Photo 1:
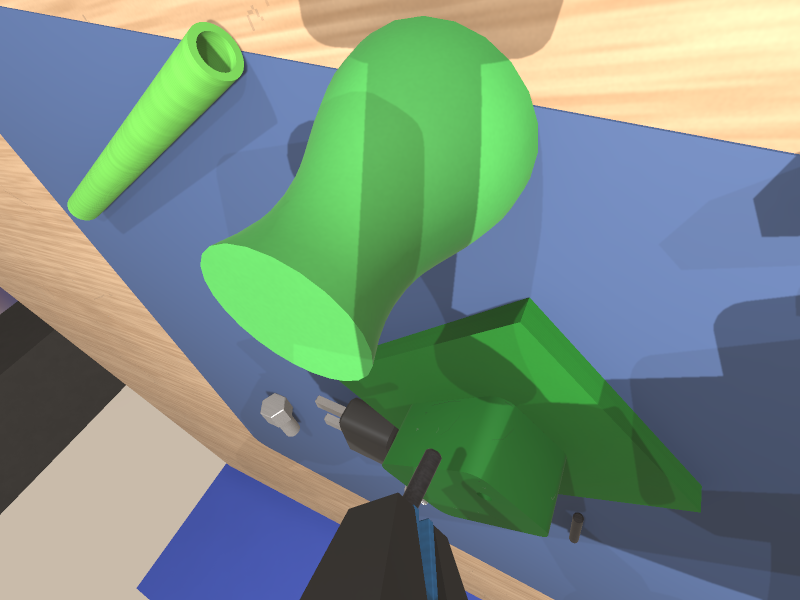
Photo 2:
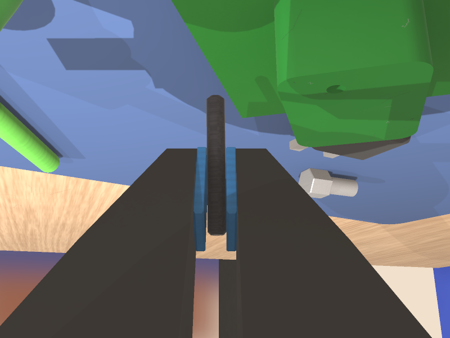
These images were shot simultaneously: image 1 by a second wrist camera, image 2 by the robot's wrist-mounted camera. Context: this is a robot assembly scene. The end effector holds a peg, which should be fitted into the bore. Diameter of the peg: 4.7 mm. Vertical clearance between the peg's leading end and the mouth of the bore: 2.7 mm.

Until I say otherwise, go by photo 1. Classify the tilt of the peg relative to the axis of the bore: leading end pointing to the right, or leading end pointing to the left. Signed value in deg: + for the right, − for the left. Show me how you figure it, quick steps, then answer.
Leading end at (435, 451)
10 mm back along its center line: (417, 487)
If it were straight, that would be at (419, 488)
The difference has a component of 2.1 px to the left
At about 4.07 px/mm, that's 2.1 / 4.07 = 0.5 mm
Its back end leans asin(0.5 / 10) = 3° that way, so its leading end points to the right
Answer: 3
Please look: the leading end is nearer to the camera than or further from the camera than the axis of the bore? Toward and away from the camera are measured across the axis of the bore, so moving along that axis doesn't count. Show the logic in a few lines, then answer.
Photo 1: leading end at (435, 451), bore at (484, 496)
Photo 2: leading end at (215, 97), bore at (335, 89)
Let g be the gap along the axis, d the offset away from photo 1's camera, and s the offset to the right in photo 1
s ≈ -16.9 mm
In photo 1 it looks -4.9 mm out along the axis: 0.96 g + 0.27 d + 0.02 s = -4.9
In photo 2 it looks -30.5 mm across the axis (right is positive): 0.66 d + 0.75 s = -30.5
Solving: g = 2.8 mm, d = -27.0 mm
Answer: Nearer
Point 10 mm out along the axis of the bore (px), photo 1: (473, 529)
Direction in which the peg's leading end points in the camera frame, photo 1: [0.48, -0.72, 0.50]
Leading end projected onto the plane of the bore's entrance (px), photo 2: (215, 87)
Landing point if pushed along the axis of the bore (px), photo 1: (438, 442)
